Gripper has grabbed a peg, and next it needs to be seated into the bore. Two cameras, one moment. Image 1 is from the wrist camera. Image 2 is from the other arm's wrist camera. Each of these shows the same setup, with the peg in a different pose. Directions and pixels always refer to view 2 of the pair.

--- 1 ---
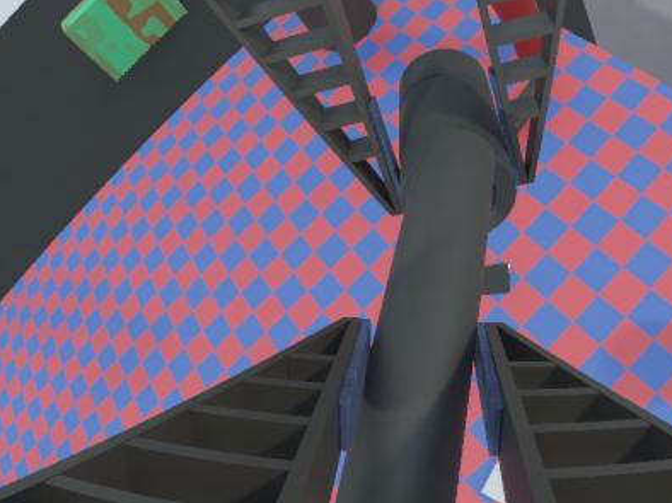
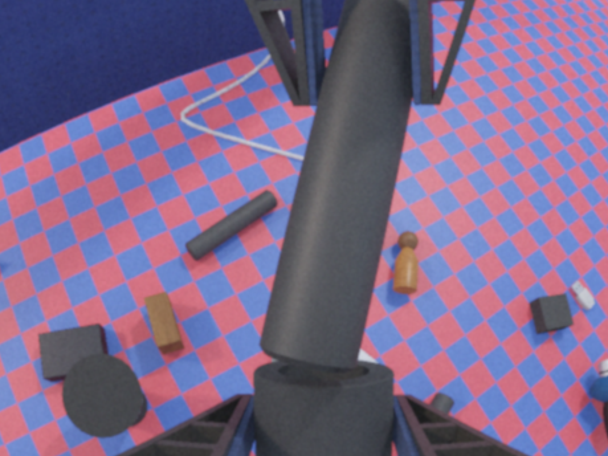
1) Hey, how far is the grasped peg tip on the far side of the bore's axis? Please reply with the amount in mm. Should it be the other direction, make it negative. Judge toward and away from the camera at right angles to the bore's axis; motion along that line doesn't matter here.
-16
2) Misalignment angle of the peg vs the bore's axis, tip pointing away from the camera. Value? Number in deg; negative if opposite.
-4

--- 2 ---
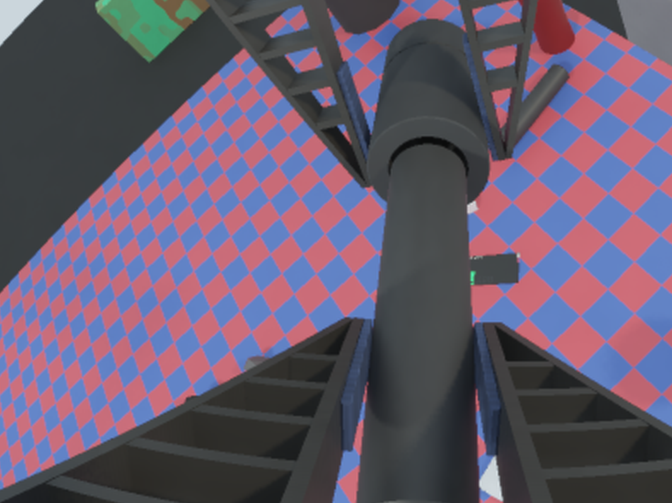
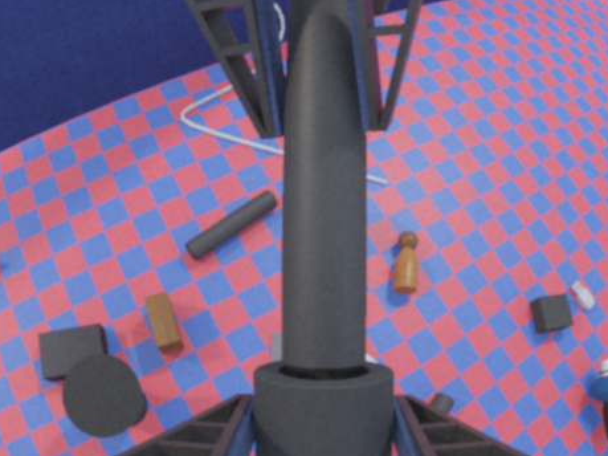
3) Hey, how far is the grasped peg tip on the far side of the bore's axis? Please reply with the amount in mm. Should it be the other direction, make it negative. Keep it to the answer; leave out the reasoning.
0
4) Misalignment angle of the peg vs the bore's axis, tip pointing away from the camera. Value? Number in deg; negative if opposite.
0
